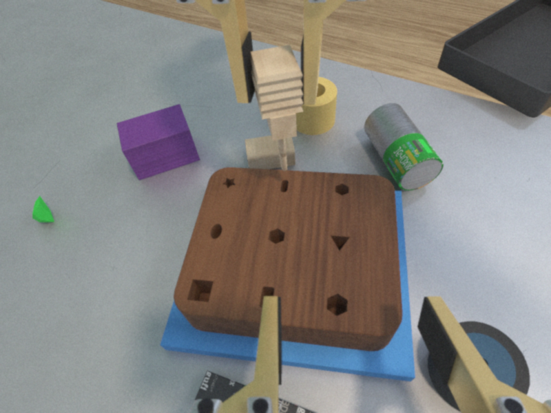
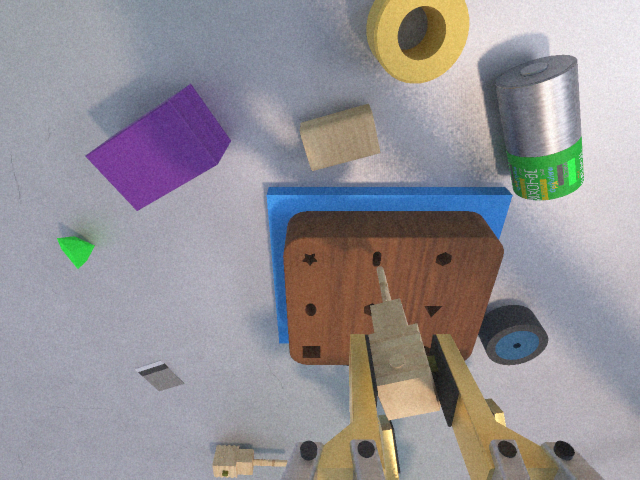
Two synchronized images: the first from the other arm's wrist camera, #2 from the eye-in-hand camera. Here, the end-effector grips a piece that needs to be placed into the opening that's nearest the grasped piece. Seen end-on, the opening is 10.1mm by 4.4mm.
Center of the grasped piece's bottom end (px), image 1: x=283, y=165
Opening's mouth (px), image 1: x=284, y=185
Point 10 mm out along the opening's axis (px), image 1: x=283, y=175
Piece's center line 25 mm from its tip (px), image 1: x=281, y=135
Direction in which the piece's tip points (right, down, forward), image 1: [0.08, 0.58, 0.81]
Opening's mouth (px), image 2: x=376, y=259
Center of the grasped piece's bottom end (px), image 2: x=381, y=272
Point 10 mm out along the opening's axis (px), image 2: x=379, y=270
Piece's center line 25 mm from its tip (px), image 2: x=388, y=307
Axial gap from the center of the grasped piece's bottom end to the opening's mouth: 15.6 mm
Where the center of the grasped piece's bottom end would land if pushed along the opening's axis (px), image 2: x=377, y=254
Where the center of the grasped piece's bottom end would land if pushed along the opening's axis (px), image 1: x=285, y=182
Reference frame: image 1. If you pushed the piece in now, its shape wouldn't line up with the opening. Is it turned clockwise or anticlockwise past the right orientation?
It's turned anticlockwise past it.
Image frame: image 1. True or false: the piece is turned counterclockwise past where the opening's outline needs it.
True
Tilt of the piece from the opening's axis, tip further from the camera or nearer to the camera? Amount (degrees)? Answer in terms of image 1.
0 degrees
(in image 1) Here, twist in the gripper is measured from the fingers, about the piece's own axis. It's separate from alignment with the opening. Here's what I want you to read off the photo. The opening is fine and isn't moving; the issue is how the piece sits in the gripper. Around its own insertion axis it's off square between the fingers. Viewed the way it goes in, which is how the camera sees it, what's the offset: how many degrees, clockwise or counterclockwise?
19 degrees counterclockwise
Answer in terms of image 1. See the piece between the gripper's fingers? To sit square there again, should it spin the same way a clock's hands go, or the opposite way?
It should spin the same way as a clock's hands, by 19°.
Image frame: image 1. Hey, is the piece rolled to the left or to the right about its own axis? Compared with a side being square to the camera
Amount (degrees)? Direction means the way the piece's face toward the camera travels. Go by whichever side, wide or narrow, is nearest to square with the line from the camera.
Right, 8 degrees
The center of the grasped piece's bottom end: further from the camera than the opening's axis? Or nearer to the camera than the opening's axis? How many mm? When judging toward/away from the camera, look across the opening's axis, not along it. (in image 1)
Further, 3.0 mm
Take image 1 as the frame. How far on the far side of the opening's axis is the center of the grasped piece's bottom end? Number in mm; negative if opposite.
3.0
